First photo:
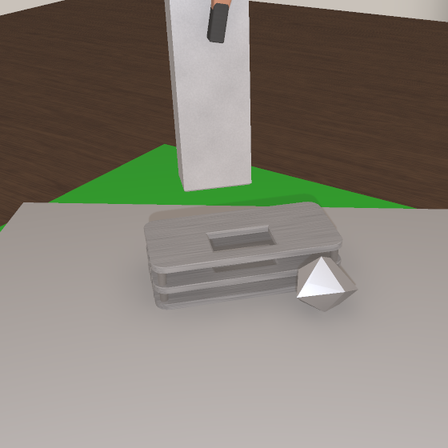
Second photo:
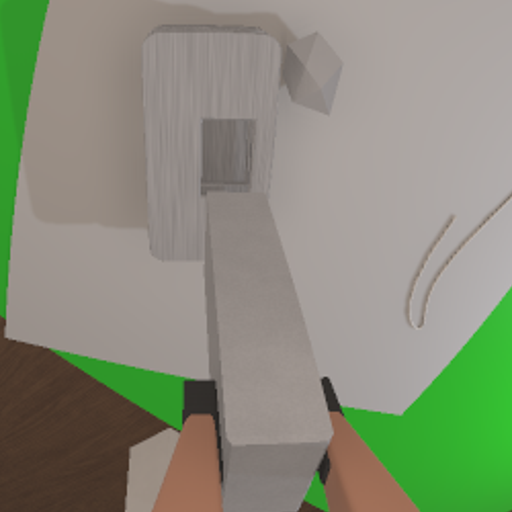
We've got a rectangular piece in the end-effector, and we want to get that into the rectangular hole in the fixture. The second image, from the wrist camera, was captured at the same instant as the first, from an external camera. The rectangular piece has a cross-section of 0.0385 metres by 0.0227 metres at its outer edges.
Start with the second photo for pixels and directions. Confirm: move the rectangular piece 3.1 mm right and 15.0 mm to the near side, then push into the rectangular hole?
Yes. It's already straight, so go ahead.
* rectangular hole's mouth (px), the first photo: (241, 238)
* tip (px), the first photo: (214, 180)
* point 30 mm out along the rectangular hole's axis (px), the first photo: (240, 194)
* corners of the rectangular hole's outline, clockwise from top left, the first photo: (207, 233), (267, 225), (277, 243), (214, 251)
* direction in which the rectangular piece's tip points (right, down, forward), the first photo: [0.03, 0.83, 0.56]
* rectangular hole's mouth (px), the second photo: (226, 160)
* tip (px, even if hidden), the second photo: (232, 233)
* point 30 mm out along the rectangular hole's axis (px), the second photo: (232, 187)
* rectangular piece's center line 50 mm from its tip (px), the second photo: (245, 314)
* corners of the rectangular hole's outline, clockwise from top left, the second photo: (202, 120), (254, 121), (248, 197), (200, 196)
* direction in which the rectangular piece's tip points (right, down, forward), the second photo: [0.00, -0.65, 0.76]
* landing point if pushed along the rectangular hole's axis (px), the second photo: (225, 189)
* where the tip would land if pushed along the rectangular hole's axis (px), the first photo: (217, 241)
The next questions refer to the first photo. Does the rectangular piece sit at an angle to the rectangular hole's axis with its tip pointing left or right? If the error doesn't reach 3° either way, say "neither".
neither
